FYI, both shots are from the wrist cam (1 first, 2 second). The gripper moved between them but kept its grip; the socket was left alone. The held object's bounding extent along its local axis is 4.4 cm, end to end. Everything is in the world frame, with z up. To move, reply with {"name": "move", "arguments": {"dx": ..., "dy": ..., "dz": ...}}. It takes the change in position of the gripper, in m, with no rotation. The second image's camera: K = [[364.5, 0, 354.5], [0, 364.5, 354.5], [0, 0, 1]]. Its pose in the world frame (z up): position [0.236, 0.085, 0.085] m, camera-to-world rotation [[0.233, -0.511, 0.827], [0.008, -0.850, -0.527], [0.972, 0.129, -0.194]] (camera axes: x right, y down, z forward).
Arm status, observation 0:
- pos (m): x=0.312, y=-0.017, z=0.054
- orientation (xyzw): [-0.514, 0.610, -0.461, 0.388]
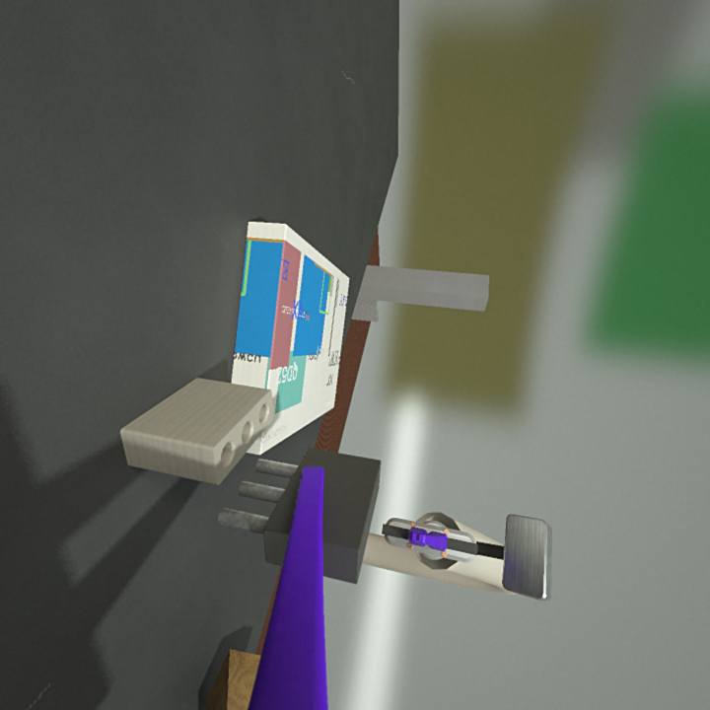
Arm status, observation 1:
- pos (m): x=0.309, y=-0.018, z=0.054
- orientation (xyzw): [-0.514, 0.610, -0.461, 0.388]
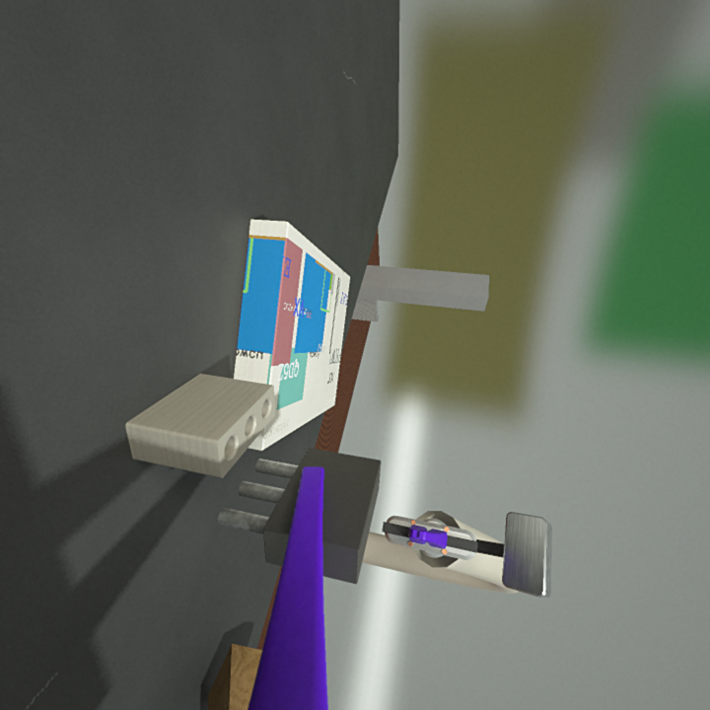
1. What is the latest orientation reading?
[-0.514, 0.610, -0.461, 0.388]

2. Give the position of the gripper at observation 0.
x=0.312, y=-0.017, z=0.054
